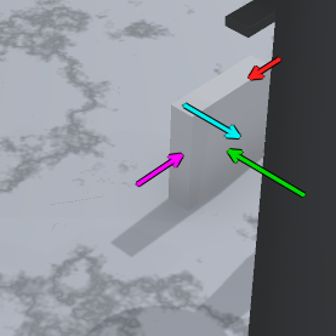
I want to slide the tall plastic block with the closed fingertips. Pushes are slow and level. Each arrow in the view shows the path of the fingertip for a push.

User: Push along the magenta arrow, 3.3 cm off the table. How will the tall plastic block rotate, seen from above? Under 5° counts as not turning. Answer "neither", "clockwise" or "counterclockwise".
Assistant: neither
